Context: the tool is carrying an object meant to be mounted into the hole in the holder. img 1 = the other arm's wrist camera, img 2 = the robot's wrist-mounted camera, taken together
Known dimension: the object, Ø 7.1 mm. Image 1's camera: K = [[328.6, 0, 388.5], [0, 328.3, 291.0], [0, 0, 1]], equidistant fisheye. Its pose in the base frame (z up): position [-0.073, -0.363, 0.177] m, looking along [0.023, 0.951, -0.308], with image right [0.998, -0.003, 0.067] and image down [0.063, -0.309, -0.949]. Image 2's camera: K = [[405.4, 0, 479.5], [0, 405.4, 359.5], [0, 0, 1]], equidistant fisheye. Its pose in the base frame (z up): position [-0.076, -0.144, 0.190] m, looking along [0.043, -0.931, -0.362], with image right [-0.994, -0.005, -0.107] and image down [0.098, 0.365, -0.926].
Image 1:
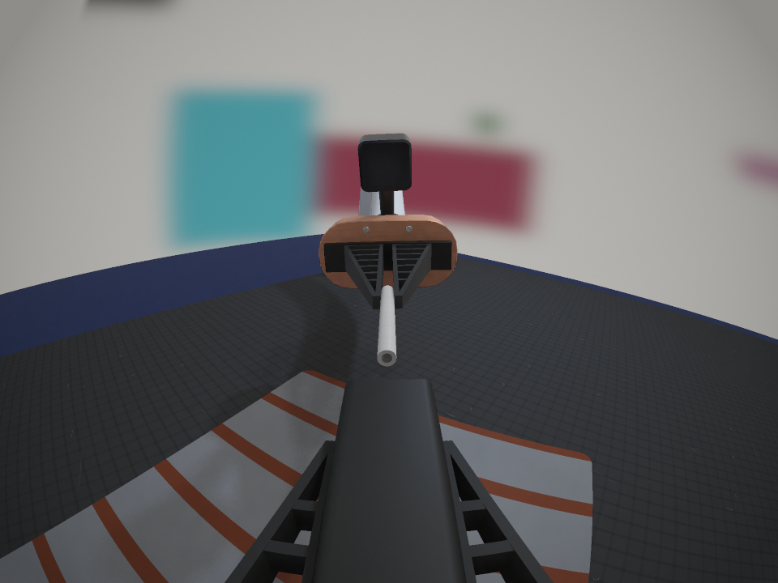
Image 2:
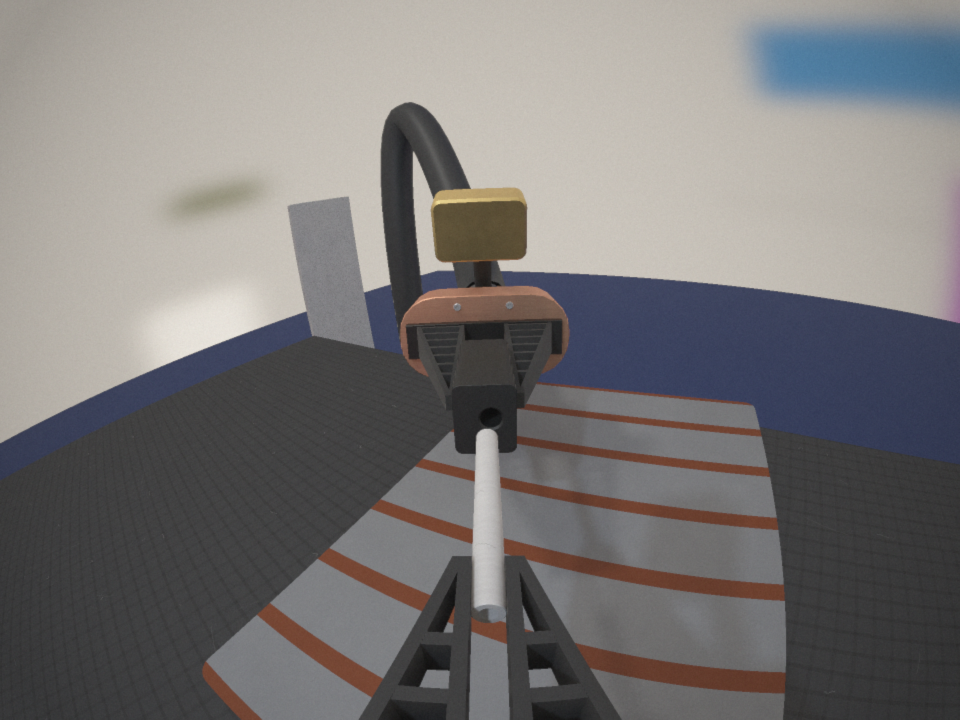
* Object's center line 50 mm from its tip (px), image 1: (387,305)
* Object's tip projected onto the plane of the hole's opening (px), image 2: (486,405)
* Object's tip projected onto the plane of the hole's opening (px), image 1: (386,402)
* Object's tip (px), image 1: (386,358)

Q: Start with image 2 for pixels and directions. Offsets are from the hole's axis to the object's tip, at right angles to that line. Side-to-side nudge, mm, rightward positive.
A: 2 mm

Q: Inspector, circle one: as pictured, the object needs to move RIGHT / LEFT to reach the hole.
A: Right
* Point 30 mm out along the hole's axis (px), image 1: (382,364)

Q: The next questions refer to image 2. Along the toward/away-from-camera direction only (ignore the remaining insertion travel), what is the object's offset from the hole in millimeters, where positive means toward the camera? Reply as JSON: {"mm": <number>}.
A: {"mm": 6}

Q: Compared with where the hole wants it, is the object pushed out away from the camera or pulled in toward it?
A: Pulled in
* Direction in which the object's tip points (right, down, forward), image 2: [0.01, -0.33, 0.95]
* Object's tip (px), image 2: (486,438)
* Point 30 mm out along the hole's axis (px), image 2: (492,460)
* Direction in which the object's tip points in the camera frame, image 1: [0.00, 0.35, -0.94]
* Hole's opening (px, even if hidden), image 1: (381,416)
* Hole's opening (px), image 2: (491,418)
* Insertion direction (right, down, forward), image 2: [0.01, -0.33, 0.95]
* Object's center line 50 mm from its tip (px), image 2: (488,544)

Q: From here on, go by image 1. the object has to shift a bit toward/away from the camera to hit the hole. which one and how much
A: away, 6 mm

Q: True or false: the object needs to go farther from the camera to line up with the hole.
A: True

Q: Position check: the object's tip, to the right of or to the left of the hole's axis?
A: Right
